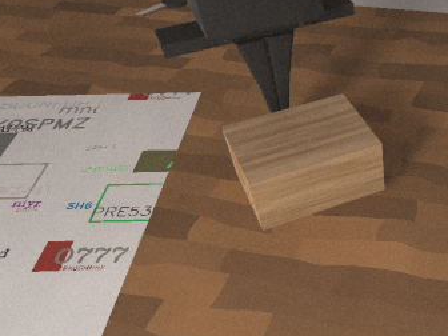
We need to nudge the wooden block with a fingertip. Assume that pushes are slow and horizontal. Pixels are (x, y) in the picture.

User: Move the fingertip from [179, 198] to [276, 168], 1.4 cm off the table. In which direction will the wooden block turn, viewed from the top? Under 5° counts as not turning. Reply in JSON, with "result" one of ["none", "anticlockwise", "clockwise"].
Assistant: {"result": "none"}
